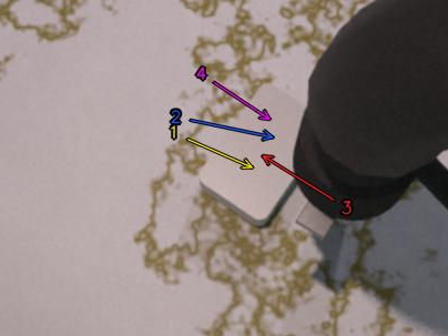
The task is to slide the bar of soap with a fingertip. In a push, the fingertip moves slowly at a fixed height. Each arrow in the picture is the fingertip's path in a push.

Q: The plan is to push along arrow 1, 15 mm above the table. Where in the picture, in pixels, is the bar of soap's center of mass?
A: (263, 154)

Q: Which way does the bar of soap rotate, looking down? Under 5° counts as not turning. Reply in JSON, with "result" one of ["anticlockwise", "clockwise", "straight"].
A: {"result": "anticlockwise"}
